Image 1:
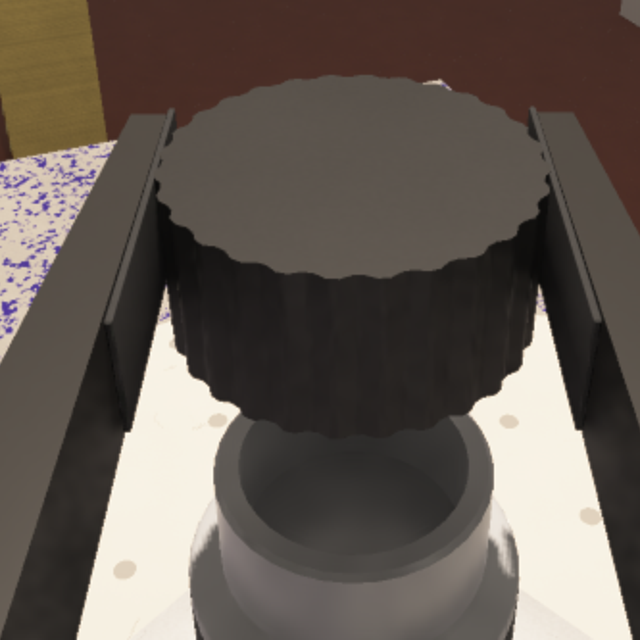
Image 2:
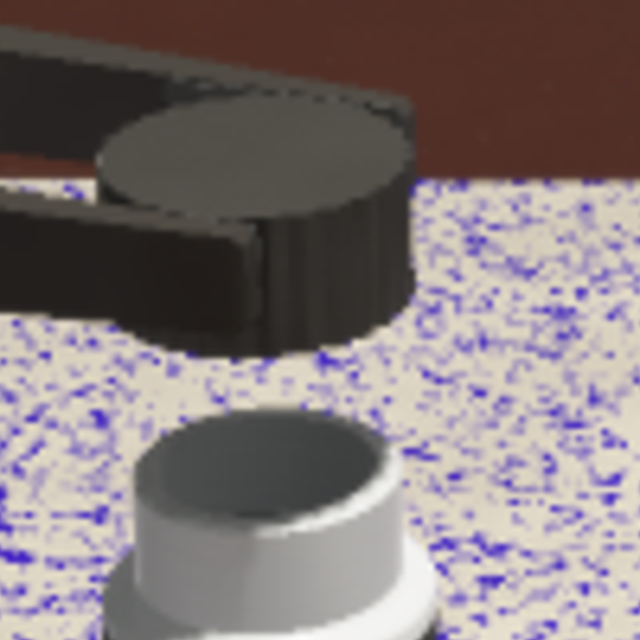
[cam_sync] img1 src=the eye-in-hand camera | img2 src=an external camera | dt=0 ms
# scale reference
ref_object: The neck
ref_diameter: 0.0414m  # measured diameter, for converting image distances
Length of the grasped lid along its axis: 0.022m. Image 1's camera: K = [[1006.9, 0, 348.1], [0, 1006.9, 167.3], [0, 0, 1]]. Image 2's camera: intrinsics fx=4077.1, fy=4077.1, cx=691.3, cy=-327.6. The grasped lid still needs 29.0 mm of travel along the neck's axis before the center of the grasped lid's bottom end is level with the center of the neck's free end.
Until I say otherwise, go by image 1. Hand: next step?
It's lined up and straight, so slide it straight on.
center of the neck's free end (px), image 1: (353, 458)
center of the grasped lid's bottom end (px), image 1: (352, 306)
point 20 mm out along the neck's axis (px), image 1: (353, 354)
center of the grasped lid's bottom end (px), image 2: (258, 291)
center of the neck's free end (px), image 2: (266, 465)
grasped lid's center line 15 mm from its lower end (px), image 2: (255, 200)
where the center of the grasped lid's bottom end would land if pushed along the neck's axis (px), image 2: (263, 464)
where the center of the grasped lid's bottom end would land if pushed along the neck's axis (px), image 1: (353, 460)
